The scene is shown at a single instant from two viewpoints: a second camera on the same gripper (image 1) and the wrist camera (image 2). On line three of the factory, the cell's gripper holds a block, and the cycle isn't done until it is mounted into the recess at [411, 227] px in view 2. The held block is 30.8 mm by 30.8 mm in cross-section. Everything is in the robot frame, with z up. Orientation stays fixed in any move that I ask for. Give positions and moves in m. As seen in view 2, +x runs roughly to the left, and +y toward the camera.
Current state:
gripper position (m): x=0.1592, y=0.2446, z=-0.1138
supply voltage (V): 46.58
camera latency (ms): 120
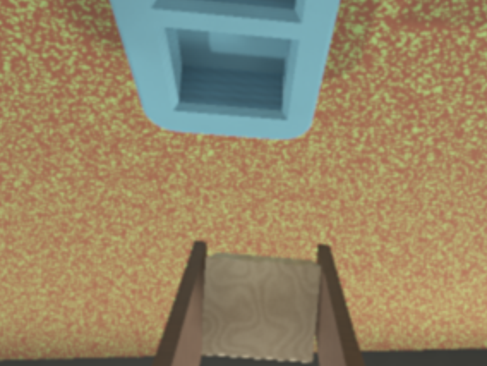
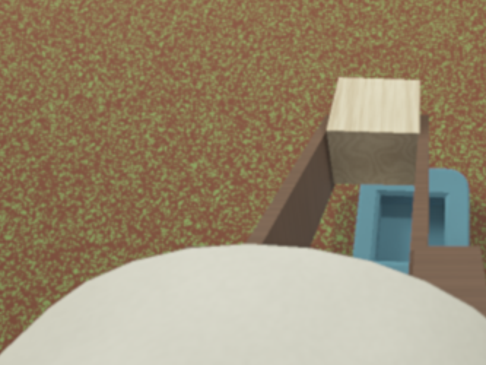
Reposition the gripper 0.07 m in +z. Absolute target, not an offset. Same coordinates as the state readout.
x=0.1592, y=0.2446, z=-0.0438
